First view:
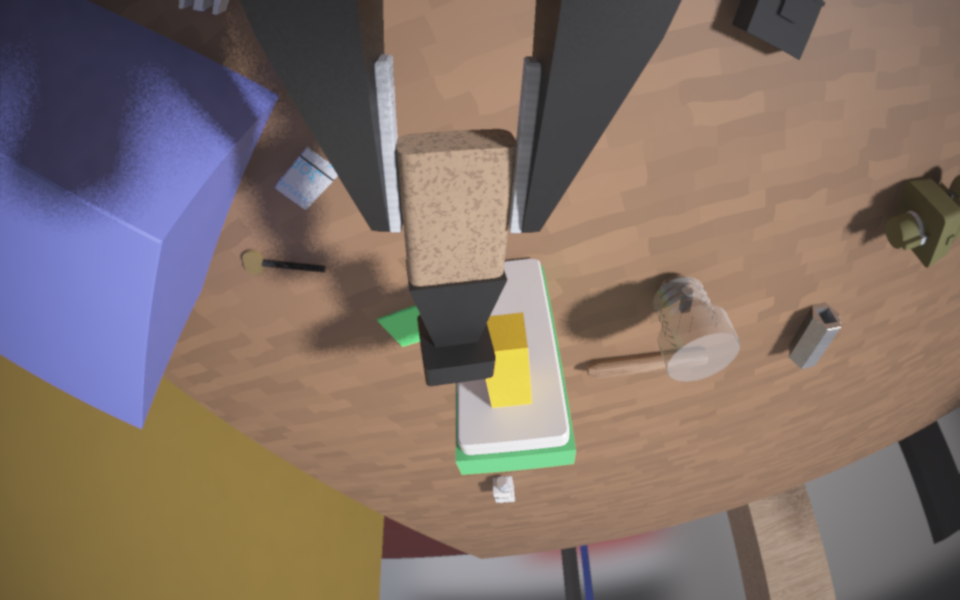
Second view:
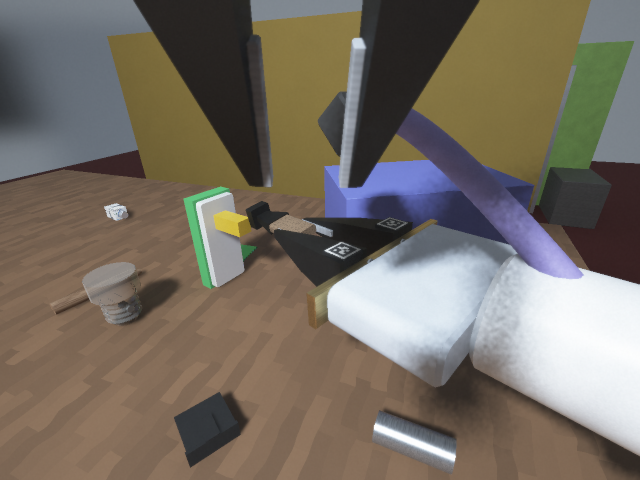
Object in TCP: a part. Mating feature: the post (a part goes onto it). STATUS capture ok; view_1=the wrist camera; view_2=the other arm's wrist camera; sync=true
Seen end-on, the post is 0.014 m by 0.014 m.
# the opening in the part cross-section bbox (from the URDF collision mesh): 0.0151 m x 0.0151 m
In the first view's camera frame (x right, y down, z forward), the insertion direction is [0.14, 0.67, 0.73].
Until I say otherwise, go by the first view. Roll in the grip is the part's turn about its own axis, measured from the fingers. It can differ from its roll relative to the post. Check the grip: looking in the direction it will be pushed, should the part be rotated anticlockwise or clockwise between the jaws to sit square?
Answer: It should be rotated clockwise between the jaws.
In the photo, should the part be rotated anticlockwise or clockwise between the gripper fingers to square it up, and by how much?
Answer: It should be rotated 9.4° clockwise between the fingers.
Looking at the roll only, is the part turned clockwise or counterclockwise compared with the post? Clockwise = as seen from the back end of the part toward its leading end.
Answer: Counterclockwise
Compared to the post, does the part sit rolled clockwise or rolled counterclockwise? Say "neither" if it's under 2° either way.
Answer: Counterclockwise
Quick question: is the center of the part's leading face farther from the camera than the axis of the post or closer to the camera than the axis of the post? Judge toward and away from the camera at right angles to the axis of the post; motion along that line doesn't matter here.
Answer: Closer
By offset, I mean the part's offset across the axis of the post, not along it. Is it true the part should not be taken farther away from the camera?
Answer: No
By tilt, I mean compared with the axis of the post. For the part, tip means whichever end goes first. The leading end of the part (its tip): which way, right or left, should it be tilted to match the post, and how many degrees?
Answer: Right, 9.7°
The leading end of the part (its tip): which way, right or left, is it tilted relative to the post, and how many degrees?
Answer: Left, 9.7°
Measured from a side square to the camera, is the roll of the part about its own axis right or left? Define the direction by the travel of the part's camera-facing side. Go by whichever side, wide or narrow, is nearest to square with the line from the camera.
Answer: Right
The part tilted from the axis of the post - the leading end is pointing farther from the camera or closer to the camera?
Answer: Farther
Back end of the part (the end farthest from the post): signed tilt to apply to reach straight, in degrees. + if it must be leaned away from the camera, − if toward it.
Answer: 2.7°
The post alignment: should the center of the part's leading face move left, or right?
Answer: Right
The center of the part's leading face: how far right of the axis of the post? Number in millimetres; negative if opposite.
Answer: -15.0
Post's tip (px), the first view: (502, 331)
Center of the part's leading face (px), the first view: (455, 355)
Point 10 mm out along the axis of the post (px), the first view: (499, 309)
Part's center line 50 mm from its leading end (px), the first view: (455, 212)
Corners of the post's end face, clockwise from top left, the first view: (478, 317), (523, 311), (528, 347), (480, 353)
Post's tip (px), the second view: (244, 227)
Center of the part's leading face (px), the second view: (256, 214)
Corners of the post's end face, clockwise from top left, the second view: (237, 222), (249, 217), (251, 231), (239, 237)
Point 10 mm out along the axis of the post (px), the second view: (252, 229)
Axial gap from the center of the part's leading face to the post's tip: 2.1 mm
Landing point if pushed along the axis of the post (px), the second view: (255, 213)
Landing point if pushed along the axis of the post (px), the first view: (456, 359)
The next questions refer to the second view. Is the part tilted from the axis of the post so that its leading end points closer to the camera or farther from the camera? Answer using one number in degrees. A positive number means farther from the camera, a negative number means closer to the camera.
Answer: 9.2
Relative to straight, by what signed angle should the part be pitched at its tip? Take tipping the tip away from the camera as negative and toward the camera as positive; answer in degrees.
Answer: +9.2°
